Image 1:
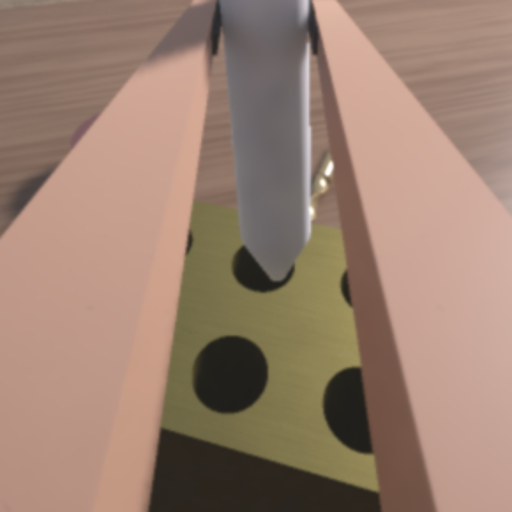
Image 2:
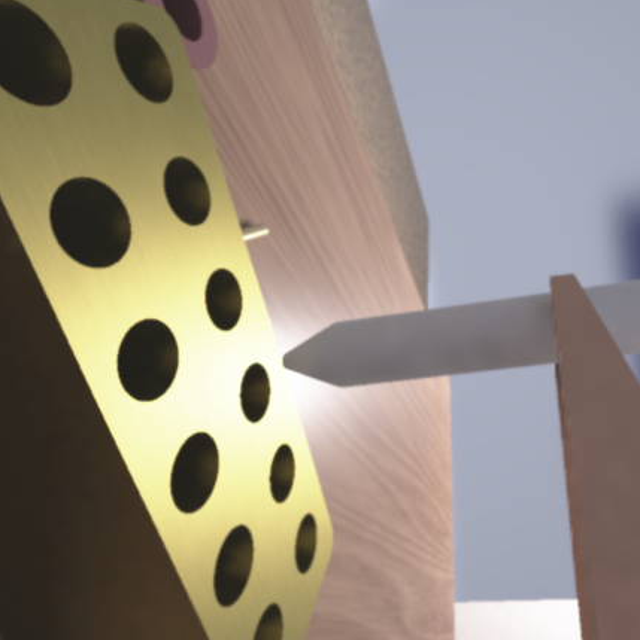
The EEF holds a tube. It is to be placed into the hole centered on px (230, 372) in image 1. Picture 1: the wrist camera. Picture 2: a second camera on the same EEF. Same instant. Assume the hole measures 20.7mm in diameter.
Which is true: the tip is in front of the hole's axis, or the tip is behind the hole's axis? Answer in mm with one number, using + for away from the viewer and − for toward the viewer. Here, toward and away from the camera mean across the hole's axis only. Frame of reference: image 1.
+7
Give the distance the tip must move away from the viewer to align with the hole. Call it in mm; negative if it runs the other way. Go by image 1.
-7
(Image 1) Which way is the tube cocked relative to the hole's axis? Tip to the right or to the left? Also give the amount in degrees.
right, 3°
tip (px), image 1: (277, 273)
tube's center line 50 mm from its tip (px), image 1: (269, 113)
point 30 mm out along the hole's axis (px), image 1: (226, 295)
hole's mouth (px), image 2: (150, 359)
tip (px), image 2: (285, 361)
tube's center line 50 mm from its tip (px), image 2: (469, 337)
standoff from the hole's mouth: 28 mm
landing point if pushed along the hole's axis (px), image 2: (189, 370)
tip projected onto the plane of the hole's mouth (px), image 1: (276, 343)
